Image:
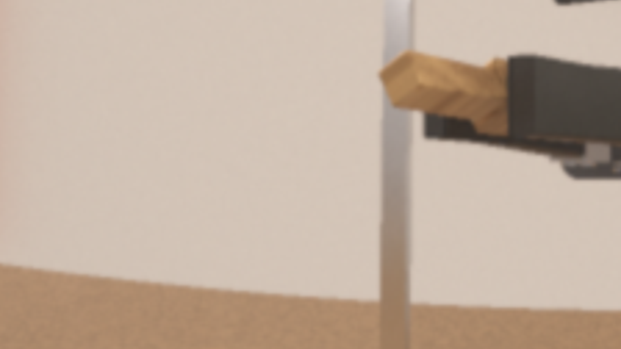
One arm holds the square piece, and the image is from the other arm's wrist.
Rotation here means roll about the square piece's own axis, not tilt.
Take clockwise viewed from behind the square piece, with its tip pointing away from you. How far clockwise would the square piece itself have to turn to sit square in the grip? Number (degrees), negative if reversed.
-30
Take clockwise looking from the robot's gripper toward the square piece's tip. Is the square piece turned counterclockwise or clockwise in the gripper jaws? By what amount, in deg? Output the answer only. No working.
30° clockwise
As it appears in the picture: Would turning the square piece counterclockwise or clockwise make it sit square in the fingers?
Clockwise
